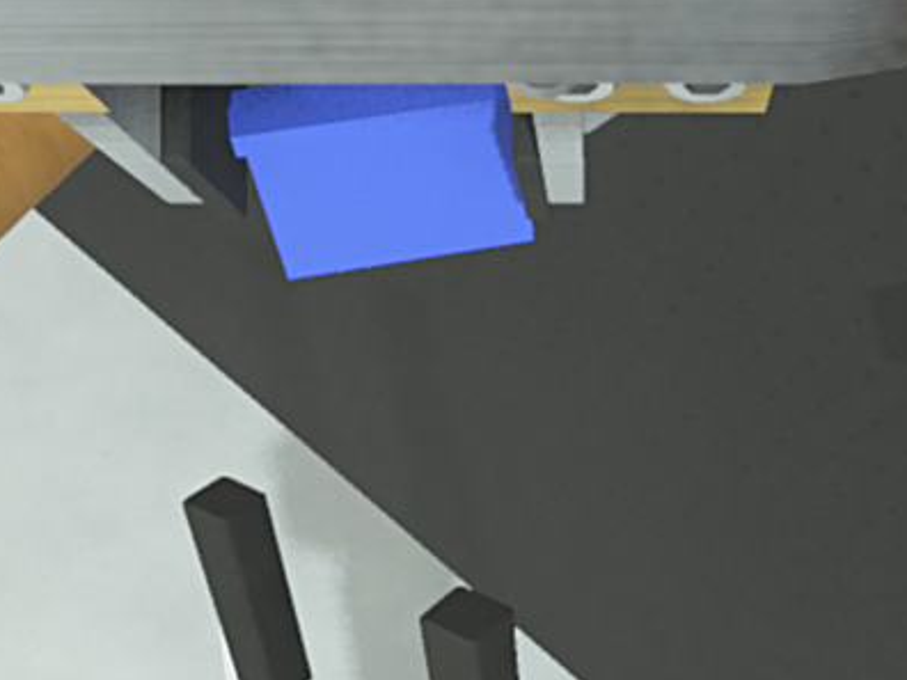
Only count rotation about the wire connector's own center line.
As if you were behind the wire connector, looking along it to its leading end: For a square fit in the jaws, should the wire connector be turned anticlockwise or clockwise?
Clockwise
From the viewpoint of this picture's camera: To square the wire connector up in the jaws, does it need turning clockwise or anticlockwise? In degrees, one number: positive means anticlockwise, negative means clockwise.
-13
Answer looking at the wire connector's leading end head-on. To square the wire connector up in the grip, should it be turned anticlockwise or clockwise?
Anticlockwise
